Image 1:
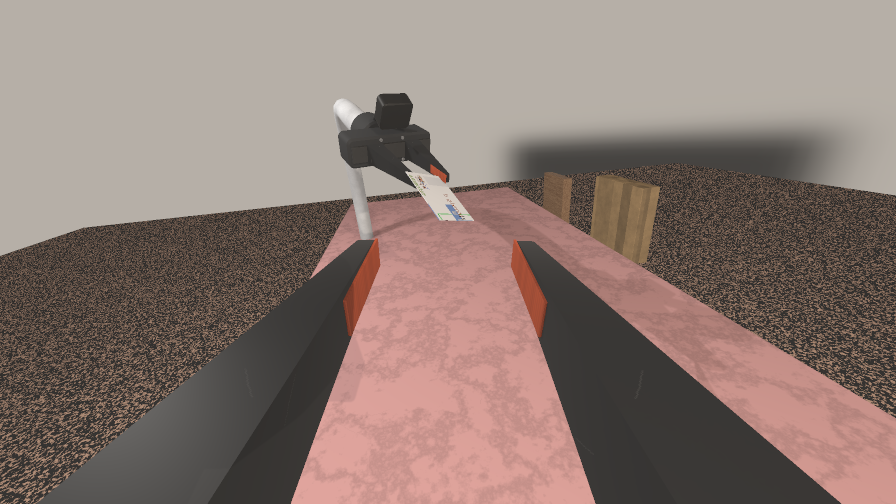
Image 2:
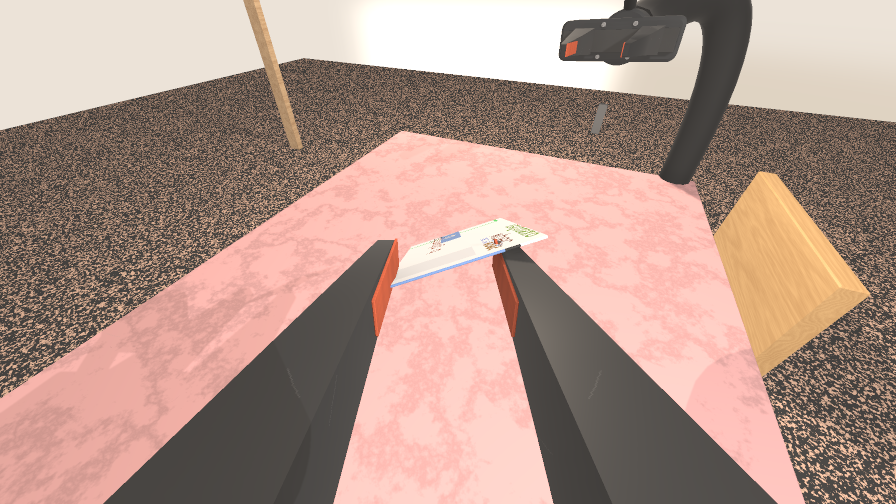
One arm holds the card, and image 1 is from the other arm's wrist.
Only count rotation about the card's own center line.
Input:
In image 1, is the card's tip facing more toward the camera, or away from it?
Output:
Toward
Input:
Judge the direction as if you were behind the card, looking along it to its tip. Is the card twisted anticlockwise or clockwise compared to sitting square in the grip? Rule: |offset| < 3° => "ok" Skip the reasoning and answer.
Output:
Anticlockwise
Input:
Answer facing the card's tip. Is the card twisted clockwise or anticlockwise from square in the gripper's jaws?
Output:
Clockwise
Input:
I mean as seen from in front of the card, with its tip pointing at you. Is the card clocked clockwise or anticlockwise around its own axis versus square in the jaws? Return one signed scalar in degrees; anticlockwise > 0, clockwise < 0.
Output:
-19
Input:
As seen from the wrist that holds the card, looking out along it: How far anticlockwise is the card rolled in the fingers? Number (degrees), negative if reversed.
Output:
+19
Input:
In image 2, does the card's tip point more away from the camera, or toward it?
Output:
Away
